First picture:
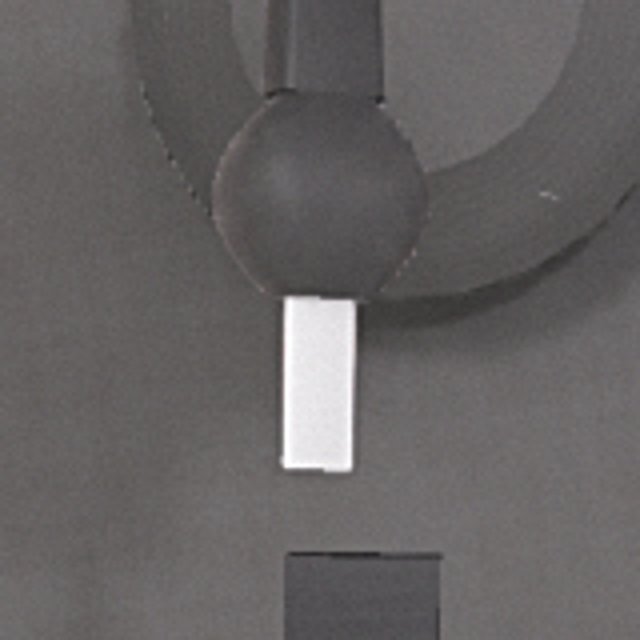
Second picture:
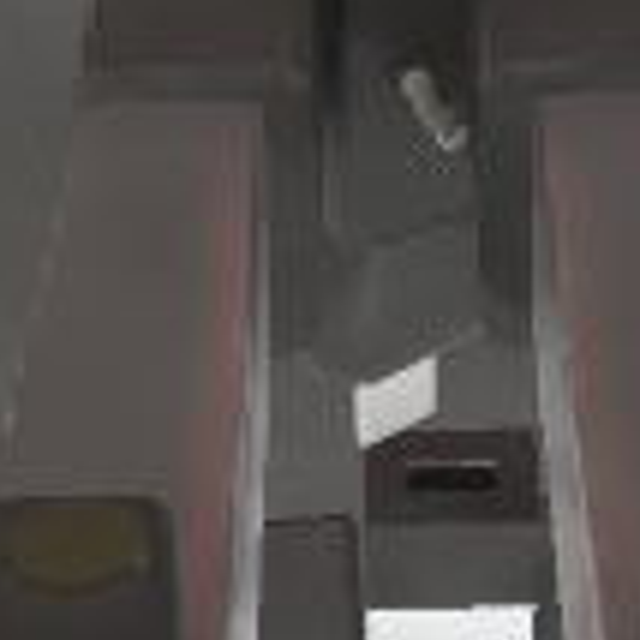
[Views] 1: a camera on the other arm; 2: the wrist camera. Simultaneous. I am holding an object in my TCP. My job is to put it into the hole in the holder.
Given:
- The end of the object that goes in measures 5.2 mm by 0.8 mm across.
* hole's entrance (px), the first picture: (364, 555)
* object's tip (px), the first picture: (317, 468)
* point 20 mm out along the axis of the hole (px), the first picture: (368, 263)
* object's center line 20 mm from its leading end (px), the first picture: (322, 176)
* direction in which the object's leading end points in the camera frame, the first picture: [-0.02, 0.99, 0.12]
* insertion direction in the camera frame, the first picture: [-0.01, 0.99, 0.15]
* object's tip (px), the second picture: (396, 424)
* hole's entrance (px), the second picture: (451, 476)
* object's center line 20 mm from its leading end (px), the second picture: (395, 250)
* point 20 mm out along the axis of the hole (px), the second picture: (455, 319)
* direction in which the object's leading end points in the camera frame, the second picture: [-0.02, 0.64, 0.77]
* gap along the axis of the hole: 5.9 mm
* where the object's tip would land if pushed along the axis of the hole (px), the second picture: (396, 468)
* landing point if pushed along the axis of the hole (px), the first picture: (316, 553)
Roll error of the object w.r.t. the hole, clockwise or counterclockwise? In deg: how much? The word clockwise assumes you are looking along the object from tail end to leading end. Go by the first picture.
28.2 degrees counterclockwise
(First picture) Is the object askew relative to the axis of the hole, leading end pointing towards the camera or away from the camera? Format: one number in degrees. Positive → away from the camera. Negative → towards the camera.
-1.3
